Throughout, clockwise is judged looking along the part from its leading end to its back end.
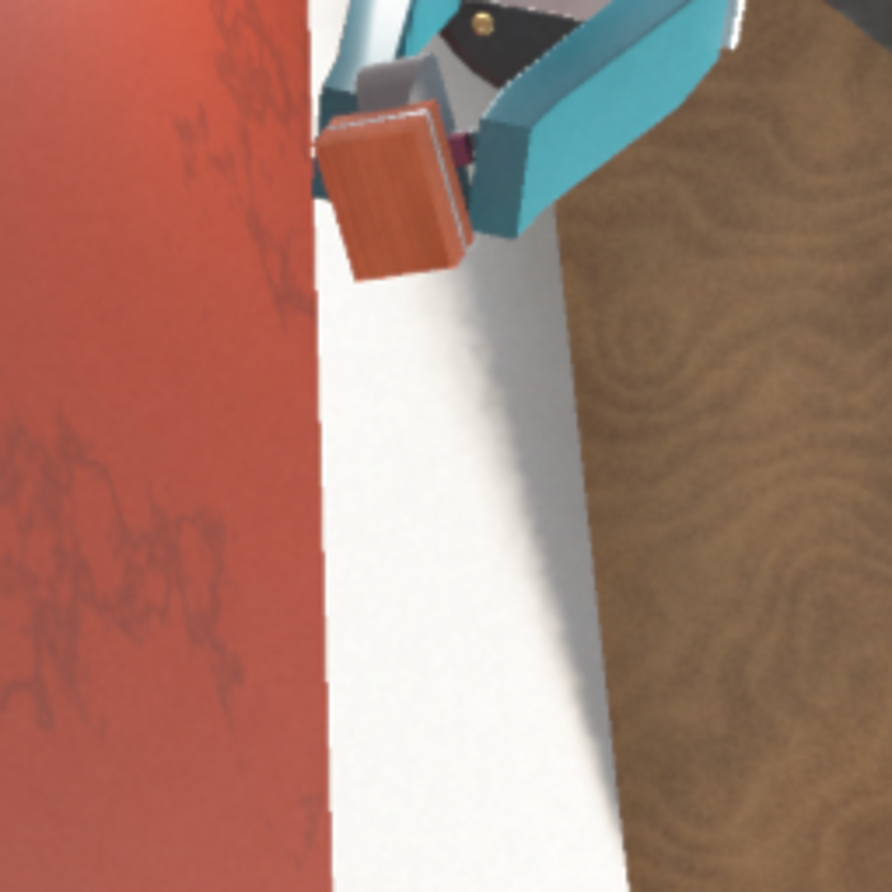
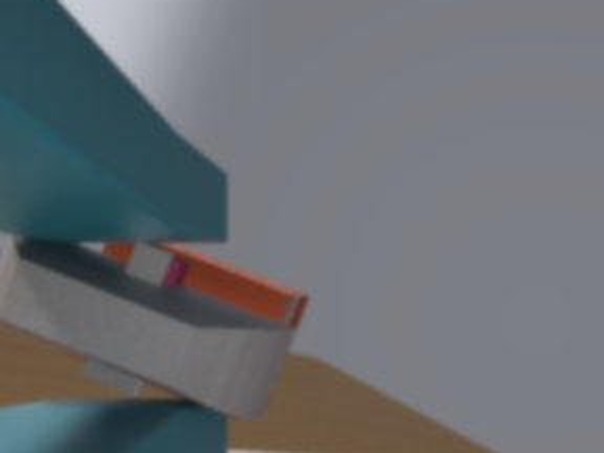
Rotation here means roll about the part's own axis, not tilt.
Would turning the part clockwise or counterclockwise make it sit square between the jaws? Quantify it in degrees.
Clockwise, 21.6°
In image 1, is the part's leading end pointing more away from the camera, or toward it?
Toward
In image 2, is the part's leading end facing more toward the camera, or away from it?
Away
